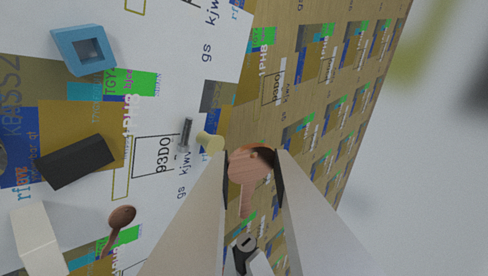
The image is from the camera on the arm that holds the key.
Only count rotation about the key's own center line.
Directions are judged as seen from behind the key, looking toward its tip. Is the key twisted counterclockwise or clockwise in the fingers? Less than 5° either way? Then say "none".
Counterclockwise

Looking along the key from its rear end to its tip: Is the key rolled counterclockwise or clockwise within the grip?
Counterclockwise

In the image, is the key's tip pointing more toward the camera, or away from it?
Away

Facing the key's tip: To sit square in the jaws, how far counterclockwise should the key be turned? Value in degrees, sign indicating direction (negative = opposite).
18
